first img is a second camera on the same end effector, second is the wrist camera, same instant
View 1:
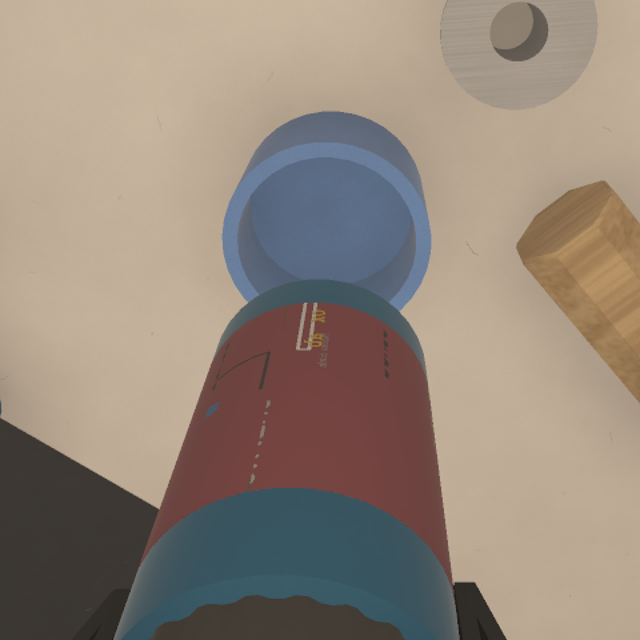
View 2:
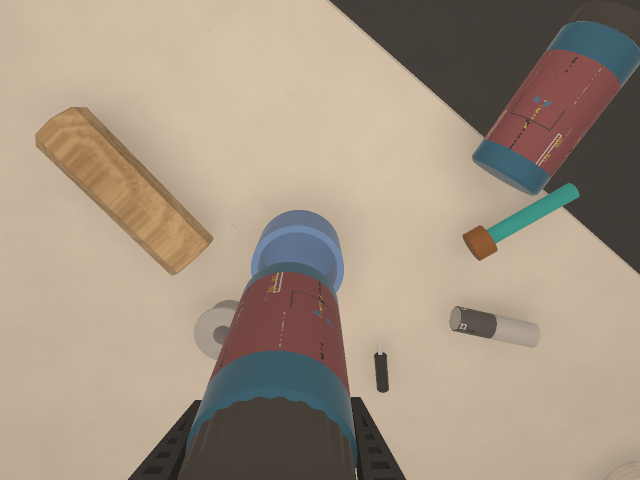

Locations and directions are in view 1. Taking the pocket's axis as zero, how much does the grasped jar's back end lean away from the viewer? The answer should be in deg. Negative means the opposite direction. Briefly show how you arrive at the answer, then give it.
If it were straight, the grasped jar would be seen about 30° from end-on
It's seen about 30° from end-on
Its back end leans 30 - 30 = 0°
Final answer: 0
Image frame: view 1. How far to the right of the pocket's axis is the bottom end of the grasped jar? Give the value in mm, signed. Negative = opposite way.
2.5
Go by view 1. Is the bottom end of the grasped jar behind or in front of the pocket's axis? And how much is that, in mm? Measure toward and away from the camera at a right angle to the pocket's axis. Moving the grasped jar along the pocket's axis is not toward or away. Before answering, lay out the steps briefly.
View 1: leading end at (320, 372), pocket at (327, 243)
View 2: leading end at (290, 305), pocket at (297, 270)
Let g be the gap along the axis, d the offset away from view 1's camera, and s the offset to the right in view 1
s ≈ 2.5 mm
In view 1 it looks 31.3 mm out along the axis: 0.36 g + 0.93 d - 0.01 s = 31.3
In view 2 it looks 18.8 mm out along the axis: 0.39 g - 0.92 d - 0.03 s = 18.8
Solving: g = 66.8 mm, d = 7.8 mm
Final answer: 7.8 mm behind
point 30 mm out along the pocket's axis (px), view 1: (321, 282)
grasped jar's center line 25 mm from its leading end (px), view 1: (314, 430)
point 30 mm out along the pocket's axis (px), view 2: (295, 288)
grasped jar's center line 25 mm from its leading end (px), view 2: (287, 330)
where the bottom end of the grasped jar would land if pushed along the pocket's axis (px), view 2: (295, 259)
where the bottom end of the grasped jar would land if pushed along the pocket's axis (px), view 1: (332, 267)
